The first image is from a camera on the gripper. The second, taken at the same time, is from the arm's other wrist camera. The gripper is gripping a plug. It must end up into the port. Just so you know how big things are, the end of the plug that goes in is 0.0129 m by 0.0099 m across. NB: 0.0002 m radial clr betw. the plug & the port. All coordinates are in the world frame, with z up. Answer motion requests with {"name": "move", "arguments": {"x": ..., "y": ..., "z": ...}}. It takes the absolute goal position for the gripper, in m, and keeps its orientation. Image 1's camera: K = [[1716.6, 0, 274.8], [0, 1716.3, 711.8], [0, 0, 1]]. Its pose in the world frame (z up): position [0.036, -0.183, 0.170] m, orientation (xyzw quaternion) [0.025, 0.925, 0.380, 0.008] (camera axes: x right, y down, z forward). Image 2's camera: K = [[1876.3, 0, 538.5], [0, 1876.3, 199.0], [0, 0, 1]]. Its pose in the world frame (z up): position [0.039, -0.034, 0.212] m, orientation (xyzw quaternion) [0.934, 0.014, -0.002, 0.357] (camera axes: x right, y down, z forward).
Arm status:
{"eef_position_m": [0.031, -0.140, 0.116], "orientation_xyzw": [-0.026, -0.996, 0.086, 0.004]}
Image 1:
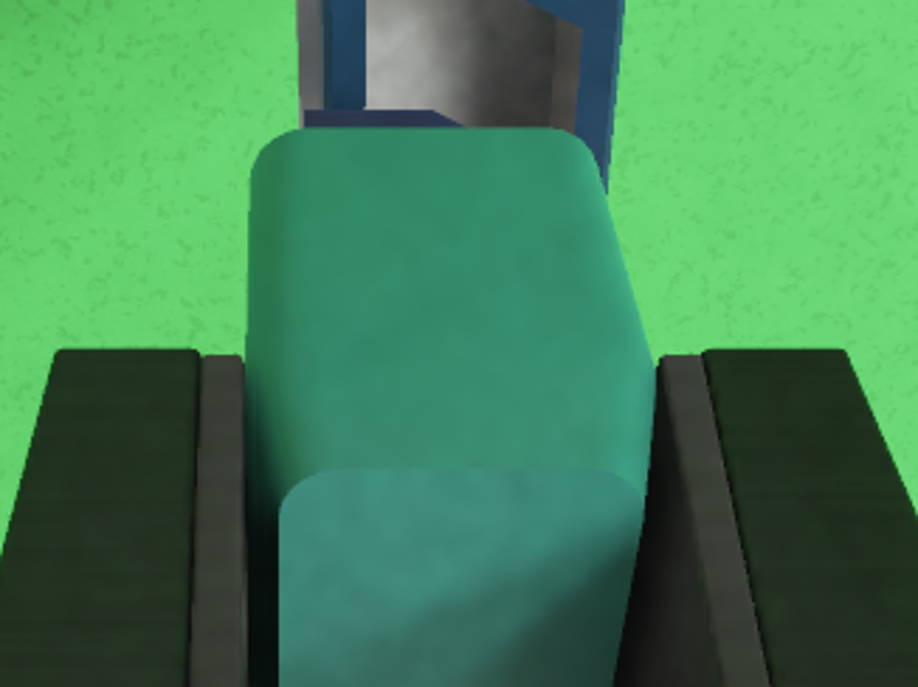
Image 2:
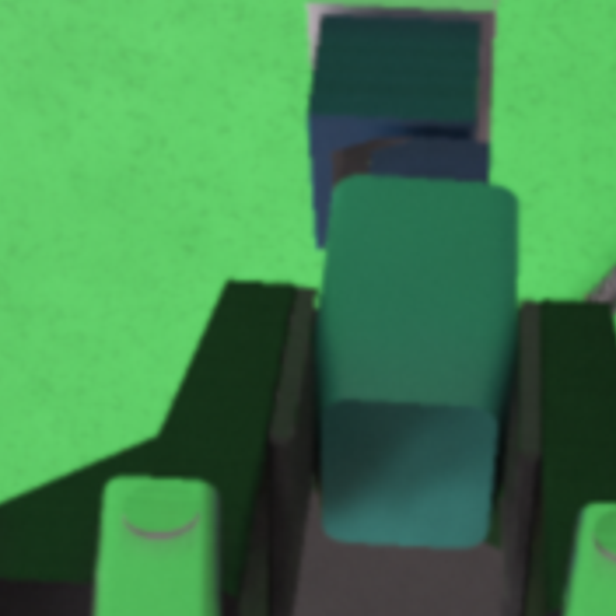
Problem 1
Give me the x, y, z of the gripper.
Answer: [0.031, -0.140, 0.116]
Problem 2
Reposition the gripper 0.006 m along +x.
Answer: {"name": "move", "arguments": {"x": 0.037, "y": -0.140, "z": 0.116}}
